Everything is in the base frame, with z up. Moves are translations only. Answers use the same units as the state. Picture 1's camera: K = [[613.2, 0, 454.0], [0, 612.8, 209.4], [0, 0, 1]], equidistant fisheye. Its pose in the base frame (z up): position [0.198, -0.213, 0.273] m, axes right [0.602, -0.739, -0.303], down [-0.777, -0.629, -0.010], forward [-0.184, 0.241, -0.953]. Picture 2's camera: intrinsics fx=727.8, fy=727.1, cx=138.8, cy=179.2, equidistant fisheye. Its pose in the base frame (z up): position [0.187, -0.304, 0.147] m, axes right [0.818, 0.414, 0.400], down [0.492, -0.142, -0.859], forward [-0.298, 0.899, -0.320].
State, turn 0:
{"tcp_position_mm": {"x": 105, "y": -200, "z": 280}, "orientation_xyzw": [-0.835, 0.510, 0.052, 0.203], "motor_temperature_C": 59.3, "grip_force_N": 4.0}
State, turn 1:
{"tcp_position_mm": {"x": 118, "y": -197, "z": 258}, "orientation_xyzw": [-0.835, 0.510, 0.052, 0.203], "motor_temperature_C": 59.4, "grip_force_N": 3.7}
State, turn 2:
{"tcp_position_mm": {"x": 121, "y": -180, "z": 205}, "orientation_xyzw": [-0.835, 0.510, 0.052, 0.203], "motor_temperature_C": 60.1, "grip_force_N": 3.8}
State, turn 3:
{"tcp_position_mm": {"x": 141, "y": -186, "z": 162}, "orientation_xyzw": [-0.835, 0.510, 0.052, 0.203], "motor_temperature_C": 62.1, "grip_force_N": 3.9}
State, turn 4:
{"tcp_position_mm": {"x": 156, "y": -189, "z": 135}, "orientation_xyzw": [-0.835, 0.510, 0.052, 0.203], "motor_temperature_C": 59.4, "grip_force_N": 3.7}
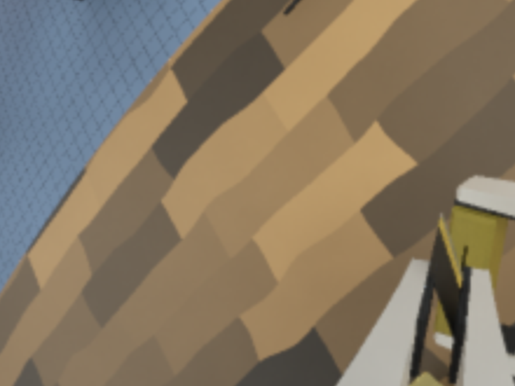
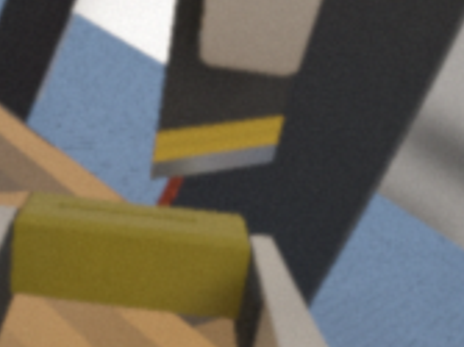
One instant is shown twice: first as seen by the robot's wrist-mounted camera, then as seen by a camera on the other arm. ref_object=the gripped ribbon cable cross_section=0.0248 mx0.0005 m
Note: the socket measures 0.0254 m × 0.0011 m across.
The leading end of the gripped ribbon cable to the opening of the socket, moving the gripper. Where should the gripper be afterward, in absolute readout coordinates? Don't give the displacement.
{"x": 146, "y": -193, "z": 121}
